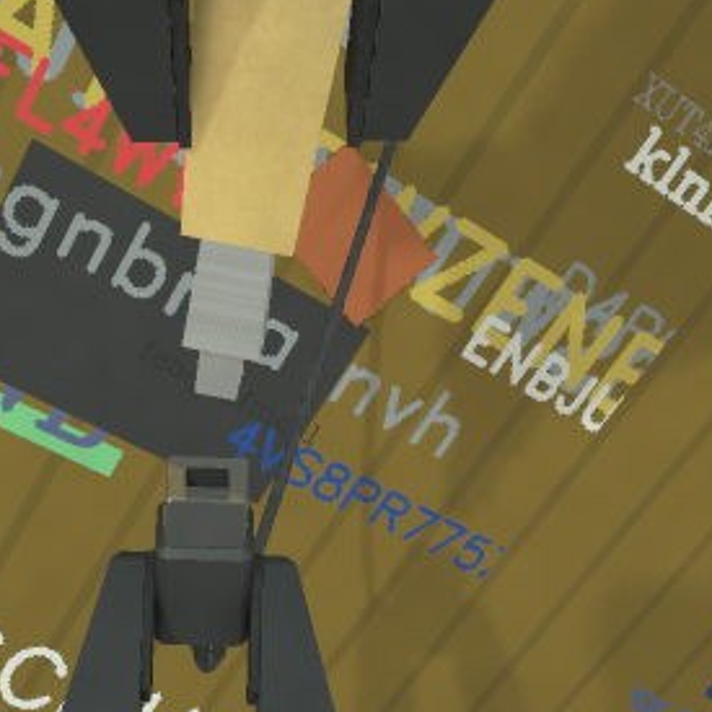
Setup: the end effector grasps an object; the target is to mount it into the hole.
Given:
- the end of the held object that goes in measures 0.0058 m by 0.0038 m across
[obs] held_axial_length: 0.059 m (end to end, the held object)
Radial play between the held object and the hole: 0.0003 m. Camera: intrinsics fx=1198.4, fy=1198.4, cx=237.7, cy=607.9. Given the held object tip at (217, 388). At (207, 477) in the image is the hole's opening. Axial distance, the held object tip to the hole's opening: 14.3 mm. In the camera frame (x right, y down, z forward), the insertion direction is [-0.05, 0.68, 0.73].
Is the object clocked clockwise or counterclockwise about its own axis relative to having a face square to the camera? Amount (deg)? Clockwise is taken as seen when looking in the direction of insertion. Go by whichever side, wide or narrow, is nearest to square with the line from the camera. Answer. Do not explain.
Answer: Clockwise, 4°

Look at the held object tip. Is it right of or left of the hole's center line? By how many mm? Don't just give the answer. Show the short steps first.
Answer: Leading end at (217, 388), hole at (207, 477)
Gap along the axis ≈ 14.3 mm
Pushed straight in, it lands at (213, 468)
Its miss has a component of 5.7 px right
Scale that way ≈ 6.82 px/mm
Offset = 5.7 / 6.82 = 0.8 mm
Final answer: Right, 0.8 mm

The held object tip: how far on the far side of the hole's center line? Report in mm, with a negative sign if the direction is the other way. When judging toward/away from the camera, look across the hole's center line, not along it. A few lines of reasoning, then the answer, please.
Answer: Leading end at (217, 388), hole at (207, 477)
Gap along the axis ≈ 14.3 mm
Pushed straight in, it lands at (213, 468)
Its miss has a component of 9.6 px farther from the camera
Scale that way ≈ 4.46 px/mm
Offset = 9.6 / 4.46 = 2.2 mm
Final answer: 2.2

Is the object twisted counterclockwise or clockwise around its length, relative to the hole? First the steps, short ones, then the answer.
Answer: Across its leading end, its midline runs from (196, 384) to (237, 393)
Matched to the hole, that would run from (196, 386) to (238, 391)
So it's rolled about 9° clockwise
Final answer: Clockwise

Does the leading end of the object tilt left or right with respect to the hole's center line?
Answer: Left

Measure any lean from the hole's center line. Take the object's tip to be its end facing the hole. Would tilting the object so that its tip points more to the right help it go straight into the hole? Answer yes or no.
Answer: yes

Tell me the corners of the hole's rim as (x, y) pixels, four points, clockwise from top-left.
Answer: (185, 466), (229, 468), (229, 488), (185, 486)

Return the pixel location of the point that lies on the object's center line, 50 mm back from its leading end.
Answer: (272, 15)

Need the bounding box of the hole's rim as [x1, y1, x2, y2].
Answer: [185, 466, 229, 488]

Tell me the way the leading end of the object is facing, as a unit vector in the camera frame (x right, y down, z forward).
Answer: [-0.13, 0.67, 0.73]

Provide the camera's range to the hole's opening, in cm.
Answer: 17.6 cm

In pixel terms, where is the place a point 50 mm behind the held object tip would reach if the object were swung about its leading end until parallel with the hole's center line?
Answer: (235, 11)

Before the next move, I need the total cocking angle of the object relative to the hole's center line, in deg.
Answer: 5°
